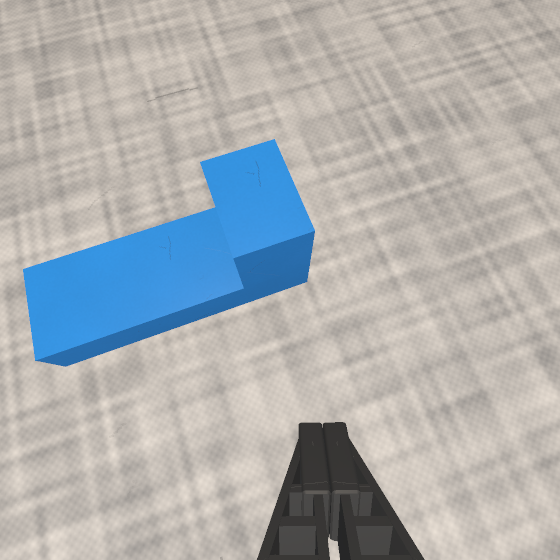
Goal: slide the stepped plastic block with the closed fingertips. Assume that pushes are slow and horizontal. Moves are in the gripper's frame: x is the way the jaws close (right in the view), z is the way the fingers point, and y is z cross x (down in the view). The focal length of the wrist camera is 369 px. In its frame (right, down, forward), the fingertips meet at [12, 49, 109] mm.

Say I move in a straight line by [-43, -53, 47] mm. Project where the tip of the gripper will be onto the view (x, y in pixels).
[194, 230]

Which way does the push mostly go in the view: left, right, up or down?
up

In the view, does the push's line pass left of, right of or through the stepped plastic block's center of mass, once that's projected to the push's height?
Right of it

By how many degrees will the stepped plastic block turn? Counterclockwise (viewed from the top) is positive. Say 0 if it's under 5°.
28
